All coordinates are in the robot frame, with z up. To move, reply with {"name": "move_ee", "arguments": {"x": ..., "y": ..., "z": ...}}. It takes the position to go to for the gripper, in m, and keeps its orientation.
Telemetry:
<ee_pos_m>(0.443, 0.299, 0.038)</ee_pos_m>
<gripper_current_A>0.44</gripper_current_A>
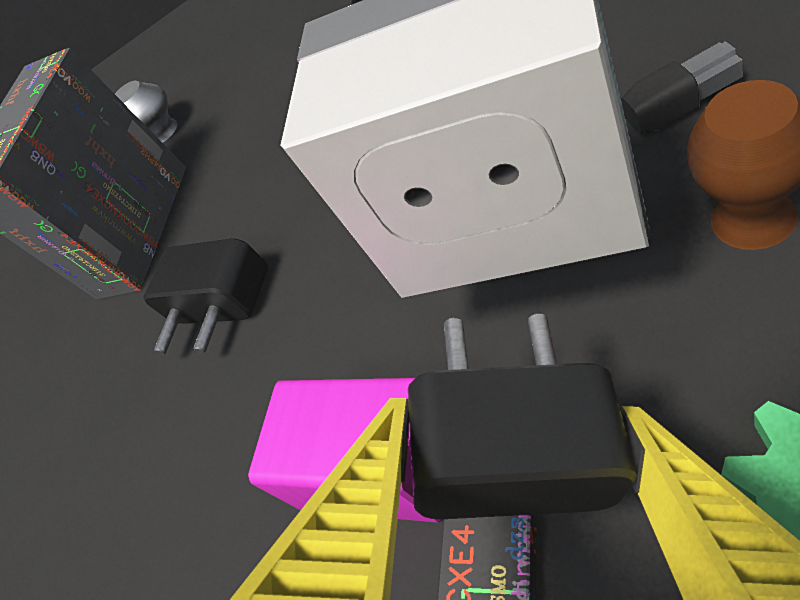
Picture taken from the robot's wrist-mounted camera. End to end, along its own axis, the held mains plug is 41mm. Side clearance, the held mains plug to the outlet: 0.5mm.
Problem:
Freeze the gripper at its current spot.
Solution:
{"name": "move_ee", "arguments": {"x": 0.443, "y": 0.299, "z": 0.038}}
